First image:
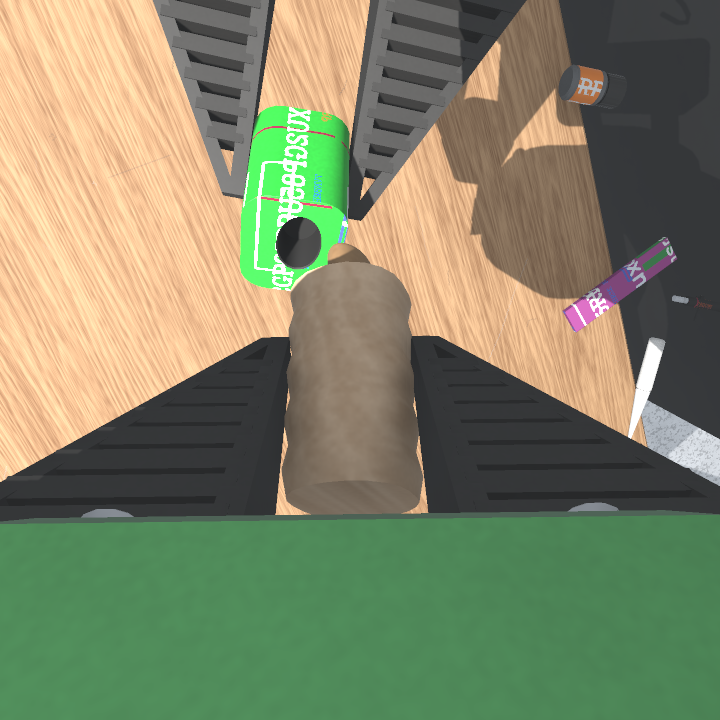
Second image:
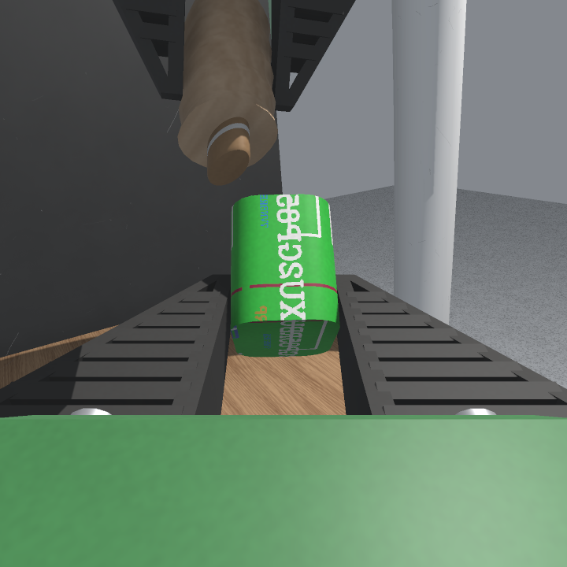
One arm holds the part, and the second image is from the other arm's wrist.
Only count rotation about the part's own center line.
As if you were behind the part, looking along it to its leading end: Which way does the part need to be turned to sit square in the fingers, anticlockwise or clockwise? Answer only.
clockwise
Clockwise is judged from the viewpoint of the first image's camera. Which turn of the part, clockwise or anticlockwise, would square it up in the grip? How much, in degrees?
22.2° clockwise
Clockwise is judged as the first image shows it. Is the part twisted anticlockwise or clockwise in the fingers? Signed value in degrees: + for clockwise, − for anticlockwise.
-22.2
